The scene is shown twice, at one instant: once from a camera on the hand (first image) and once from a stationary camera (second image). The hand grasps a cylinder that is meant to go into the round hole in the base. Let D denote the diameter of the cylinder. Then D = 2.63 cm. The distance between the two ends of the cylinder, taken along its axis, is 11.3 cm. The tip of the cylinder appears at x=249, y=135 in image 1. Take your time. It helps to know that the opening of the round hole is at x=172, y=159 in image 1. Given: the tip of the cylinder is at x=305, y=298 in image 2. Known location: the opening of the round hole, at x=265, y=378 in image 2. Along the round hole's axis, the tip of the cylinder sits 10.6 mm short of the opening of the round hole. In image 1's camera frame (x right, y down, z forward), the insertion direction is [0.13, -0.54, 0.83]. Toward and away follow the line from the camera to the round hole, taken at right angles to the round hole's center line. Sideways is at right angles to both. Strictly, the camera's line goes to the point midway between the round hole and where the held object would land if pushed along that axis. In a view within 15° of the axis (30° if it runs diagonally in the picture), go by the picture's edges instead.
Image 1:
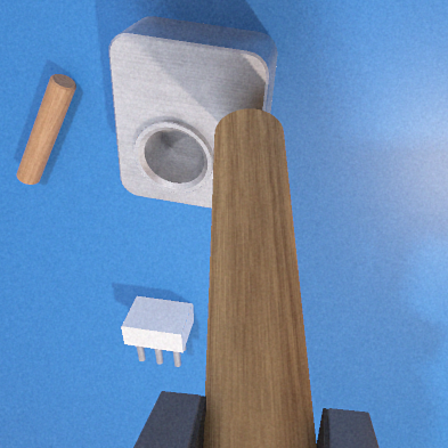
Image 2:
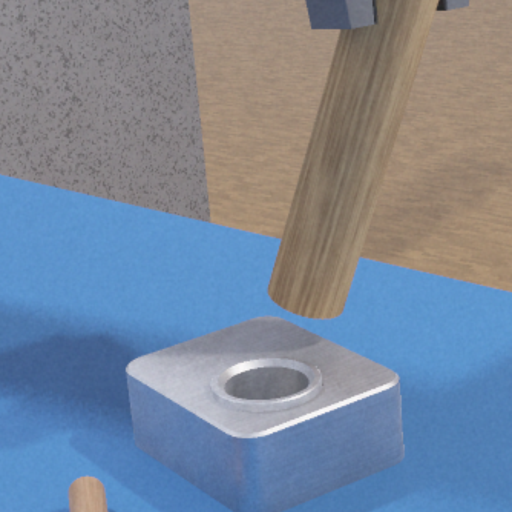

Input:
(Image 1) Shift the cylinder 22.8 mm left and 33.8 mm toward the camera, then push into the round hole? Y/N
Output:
No. That move goes the wrong way. Swing the cylinder's rear end 17 deg left and 10 deg toward the camera, pivoting on its tip. Move the cylinder 22.8 mm left and 33.8 mm away from the camera. Then guide it straight in.
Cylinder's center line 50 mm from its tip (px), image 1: x=253, y=247
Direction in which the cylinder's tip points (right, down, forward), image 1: [-0.05, -0.76, 0.64]
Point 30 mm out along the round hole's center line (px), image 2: x=257, y=290
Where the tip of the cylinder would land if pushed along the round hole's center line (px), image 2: x=307, y=327
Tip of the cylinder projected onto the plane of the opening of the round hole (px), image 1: x=253, y=123

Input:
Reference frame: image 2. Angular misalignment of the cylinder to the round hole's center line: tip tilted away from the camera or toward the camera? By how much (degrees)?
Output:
Away, 6 deg

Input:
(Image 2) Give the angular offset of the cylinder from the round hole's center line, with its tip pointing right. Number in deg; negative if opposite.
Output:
-19

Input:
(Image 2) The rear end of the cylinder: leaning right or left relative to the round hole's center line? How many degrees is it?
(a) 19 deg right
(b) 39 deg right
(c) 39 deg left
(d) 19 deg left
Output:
a
